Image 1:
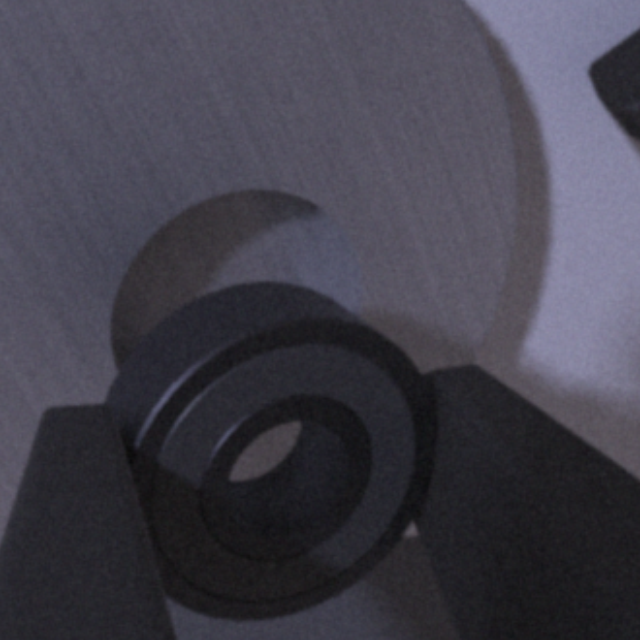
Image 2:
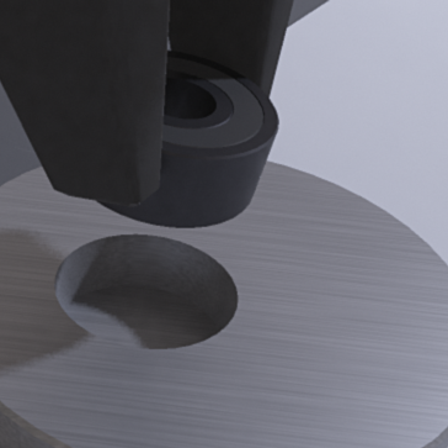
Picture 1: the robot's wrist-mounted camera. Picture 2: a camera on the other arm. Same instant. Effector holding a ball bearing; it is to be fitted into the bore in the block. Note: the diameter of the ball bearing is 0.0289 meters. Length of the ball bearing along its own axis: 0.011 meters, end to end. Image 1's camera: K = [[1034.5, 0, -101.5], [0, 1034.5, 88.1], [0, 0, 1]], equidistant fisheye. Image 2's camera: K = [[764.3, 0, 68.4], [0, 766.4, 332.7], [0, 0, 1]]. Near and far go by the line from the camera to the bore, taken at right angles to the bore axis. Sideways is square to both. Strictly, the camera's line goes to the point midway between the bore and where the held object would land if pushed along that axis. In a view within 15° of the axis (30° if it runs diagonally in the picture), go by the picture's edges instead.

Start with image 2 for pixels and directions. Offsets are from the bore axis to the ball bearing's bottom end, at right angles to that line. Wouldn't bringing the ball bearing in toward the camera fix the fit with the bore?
Yes

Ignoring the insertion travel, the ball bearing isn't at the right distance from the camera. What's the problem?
It's too far from the camera.

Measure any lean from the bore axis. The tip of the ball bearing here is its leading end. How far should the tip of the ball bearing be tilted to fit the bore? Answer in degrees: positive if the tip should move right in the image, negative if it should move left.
+6°

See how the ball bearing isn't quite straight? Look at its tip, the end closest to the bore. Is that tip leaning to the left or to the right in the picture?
Left

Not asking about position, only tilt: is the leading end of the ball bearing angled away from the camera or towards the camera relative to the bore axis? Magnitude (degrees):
Away, 4 degrees

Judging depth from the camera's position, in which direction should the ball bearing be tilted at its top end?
Away from the camera's position

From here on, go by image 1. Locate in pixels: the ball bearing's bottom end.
(246, 428)

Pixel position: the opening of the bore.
(240, 317)

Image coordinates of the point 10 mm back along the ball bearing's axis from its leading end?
(283, 474)

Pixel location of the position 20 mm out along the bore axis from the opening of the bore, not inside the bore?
(304, 405)

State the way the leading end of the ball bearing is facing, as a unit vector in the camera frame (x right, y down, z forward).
[-0.01, -0.09, 1.00]

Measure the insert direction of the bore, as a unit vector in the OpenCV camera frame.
[0.00, -0.21, 0.98]

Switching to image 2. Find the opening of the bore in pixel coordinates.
(146, 286)

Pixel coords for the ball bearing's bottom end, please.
(160, 166)

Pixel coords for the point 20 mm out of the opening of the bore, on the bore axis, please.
(161, 176)

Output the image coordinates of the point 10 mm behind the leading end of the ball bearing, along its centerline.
(175, 106)

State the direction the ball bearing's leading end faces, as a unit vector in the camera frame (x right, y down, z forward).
[-0.14, 0.68, 0.72]

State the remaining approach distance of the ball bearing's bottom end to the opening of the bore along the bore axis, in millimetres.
18 mm

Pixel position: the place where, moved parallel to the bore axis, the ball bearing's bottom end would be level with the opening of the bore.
(146, 265)

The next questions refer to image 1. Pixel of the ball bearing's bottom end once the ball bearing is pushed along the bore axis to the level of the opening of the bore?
(196, 344)
